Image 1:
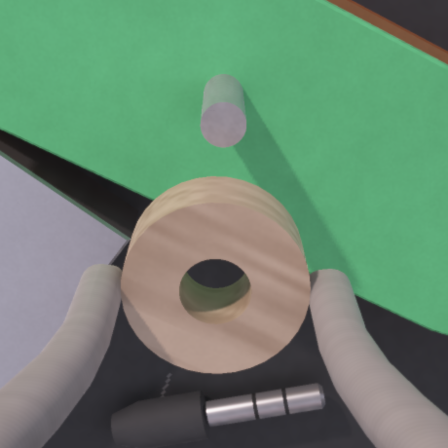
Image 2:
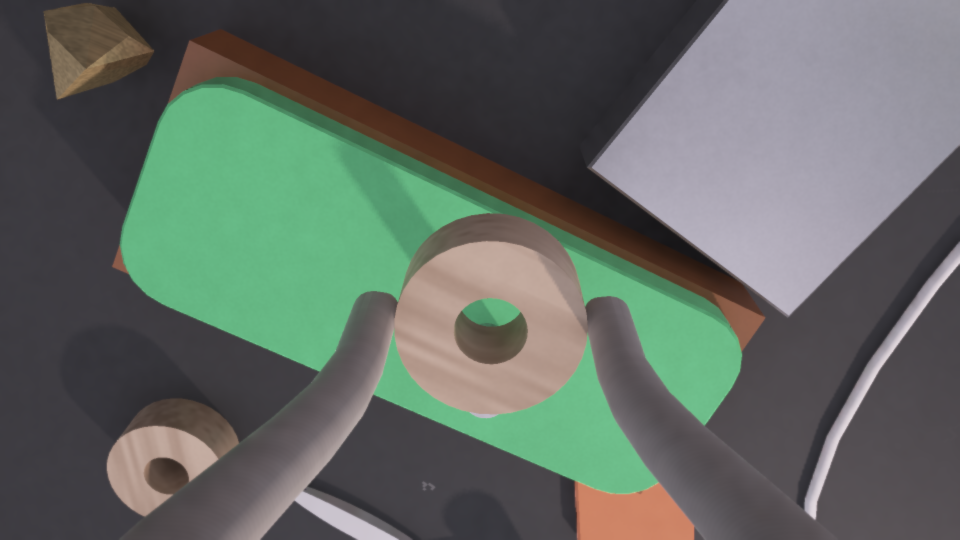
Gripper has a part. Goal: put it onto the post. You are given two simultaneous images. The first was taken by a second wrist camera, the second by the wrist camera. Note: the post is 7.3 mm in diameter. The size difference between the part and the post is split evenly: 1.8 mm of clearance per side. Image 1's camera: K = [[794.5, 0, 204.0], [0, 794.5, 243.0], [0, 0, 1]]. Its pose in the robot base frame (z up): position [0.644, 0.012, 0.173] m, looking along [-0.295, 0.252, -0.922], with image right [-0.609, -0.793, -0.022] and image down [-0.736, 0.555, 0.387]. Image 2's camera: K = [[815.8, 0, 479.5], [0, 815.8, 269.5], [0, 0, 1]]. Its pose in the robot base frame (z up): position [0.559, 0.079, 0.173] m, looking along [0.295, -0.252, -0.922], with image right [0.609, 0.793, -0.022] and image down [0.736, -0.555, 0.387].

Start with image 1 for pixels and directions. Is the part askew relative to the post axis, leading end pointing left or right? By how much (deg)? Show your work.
Leading end at (216, 258)
10 mm back along its center line: (215, 284)
If it were straight, that would be at (215, 284)
The difference has a component of 0.0 px left
At about 6.55 px/mm, that's 0.0 / 6.55 = 0.0 mm
Its tail end leans asin(0.0 / 10) = 0° that way
So: 0°

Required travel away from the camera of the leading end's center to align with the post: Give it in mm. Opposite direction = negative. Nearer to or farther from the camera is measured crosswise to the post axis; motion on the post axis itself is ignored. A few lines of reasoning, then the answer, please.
Image 1: leading end at (216, 258), post at (223, 125)
Image 2: leading end at (491, 296), post at (485, 400)
Let g be the gap along the axis, d the offset away from image 1's camera, and s the offset to the right in image 1
s ≈ -0.9 mm
In image 1 it looks 21.7 mm out along the axis: 0.25 g + 0.97 d + 0.01 s = 21.7
In image 2 it looks -16.6 mm out along the axis: 0.53 g - 0.85 d + 0.02 s = -16.6
Solving: g = 3.3 mm, d = 21.5 mm
So: -21.5

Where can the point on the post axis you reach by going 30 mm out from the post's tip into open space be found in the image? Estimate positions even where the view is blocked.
(223, 185)

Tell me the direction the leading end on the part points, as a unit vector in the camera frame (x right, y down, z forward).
[0.02, -0.39, 0.92]

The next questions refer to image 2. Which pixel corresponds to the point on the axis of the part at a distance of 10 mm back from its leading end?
(490, 324)

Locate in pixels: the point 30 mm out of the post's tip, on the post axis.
(481, 514)

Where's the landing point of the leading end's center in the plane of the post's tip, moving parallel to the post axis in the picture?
(491, 288)

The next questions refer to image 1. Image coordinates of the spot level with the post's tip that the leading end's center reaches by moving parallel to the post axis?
(216, 250)

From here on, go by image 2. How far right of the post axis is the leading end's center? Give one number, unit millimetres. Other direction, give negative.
0.6
